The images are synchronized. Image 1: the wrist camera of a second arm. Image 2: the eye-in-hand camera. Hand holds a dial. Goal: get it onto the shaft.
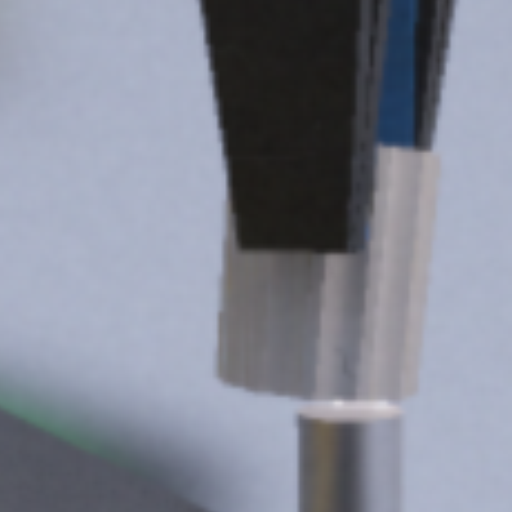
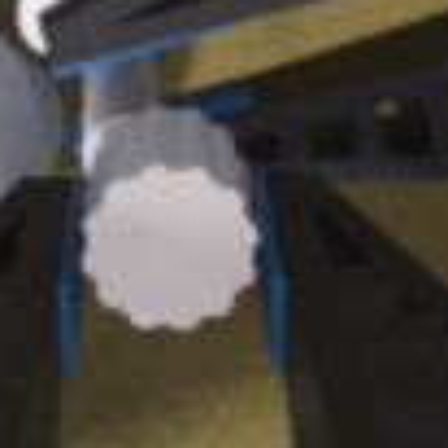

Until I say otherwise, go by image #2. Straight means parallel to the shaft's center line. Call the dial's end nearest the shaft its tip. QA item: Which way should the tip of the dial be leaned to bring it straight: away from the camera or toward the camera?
The tip should be leaned 5° toward the camera.

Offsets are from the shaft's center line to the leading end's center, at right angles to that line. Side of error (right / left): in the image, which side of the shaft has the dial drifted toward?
Right

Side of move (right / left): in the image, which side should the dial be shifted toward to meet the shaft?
Left

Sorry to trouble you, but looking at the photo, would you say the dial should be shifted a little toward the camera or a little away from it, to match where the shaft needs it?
toward

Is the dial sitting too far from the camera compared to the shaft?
Yes

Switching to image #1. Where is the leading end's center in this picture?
[316, 385]

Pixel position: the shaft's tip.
[350, 410]

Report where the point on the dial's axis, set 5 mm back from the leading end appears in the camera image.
[321, 321]

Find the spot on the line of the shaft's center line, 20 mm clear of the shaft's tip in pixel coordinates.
[350, 153]

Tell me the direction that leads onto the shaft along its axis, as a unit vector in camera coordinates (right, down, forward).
[0.00, 0.95, 0.31]

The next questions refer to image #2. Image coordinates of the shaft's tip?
[125, 154]

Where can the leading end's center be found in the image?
[168, 179]

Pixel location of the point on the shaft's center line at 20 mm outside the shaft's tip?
[129, 244]

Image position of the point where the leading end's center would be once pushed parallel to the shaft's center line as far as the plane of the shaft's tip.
[167, 169]

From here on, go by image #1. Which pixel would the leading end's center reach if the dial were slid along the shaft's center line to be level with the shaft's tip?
[316, 419]
